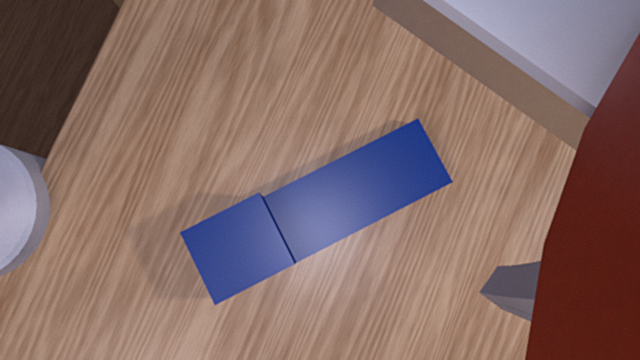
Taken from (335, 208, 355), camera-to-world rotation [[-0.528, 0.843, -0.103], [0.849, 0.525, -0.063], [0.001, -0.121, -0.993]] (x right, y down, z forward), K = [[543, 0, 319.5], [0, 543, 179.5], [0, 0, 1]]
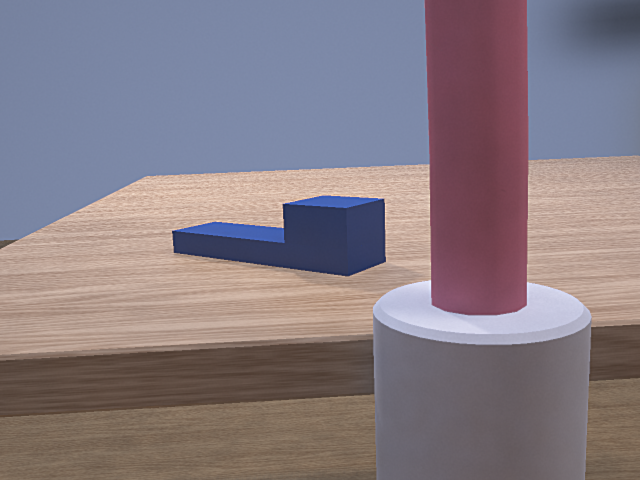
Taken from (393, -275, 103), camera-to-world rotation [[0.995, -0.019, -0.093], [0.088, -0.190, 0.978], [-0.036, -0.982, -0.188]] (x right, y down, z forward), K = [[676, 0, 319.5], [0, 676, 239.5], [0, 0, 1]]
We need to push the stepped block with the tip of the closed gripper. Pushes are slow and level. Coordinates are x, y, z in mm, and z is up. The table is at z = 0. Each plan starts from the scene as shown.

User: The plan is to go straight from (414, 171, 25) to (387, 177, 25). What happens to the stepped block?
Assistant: It slides along with almost no turn.

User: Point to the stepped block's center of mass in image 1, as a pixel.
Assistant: (297, 220)

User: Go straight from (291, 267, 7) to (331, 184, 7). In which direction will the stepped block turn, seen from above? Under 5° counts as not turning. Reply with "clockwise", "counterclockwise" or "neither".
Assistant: counterclockwise

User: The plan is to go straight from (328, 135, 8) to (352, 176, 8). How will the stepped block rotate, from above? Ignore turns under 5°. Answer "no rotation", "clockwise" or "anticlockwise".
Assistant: anticlockwise

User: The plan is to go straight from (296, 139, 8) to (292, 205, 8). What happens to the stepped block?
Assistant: It slides, and turns clockwise by about 20° (seen from above).
